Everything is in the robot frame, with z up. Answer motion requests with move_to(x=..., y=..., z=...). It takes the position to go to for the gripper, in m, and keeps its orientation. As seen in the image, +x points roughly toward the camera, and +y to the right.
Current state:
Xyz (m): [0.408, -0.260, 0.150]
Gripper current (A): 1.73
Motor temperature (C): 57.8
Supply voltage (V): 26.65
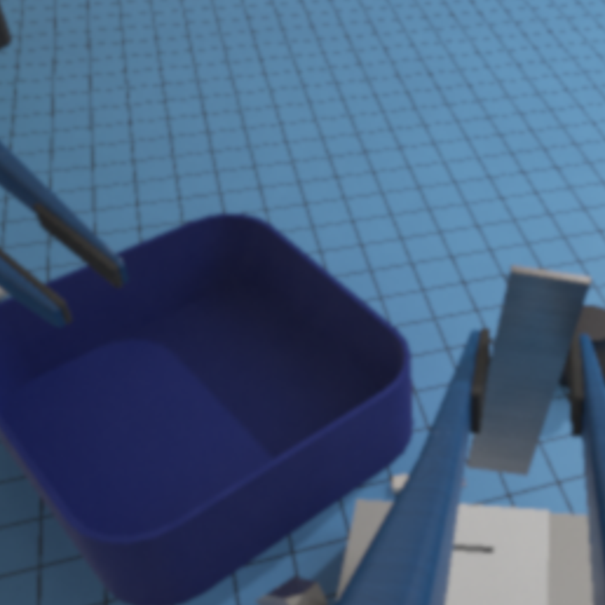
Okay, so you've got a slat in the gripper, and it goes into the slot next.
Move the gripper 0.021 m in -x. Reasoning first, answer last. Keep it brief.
Now at [0.408, -0.260, 0.150]
Move by [-0.021, 0.000, 0.000]
x: 0.408 - 0.021 = 0.387
y: -0.260 + 0.000 = -0.260
z: 0.150 + 0.000 = 0.150
Answer: move_to(x=0.387, y=-0.260, z=0.150)

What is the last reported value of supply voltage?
26.65 V
